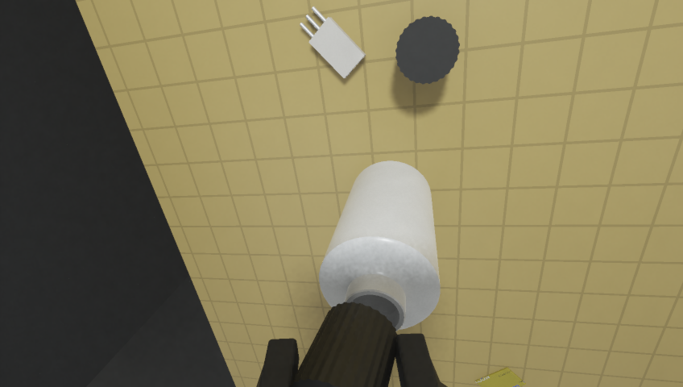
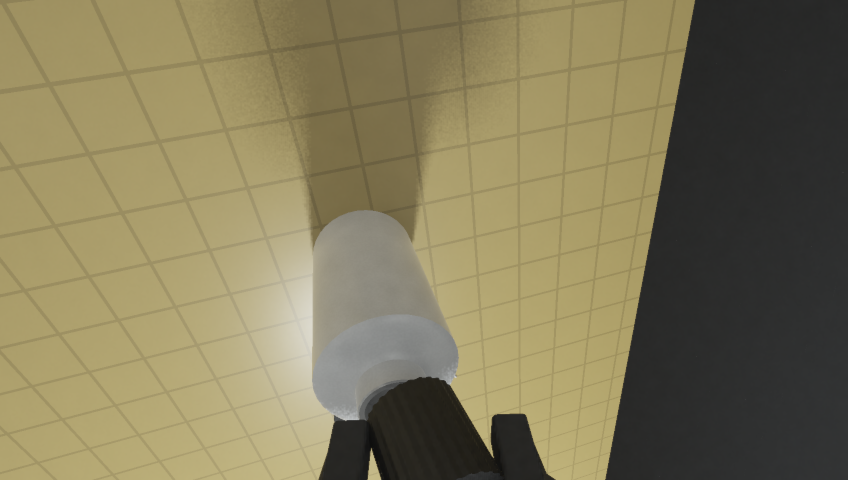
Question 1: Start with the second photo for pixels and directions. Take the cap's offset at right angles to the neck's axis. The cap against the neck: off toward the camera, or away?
toward the camera
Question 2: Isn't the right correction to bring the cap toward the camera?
No
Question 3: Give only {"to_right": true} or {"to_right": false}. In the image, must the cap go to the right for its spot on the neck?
{"to_right": false}
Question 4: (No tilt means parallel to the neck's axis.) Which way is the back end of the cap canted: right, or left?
It's canted right.
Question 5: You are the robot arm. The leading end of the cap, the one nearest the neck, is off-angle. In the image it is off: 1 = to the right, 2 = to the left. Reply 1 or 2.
2
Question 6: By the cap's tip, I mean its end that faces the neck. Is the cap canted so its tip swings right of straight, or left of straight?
Left
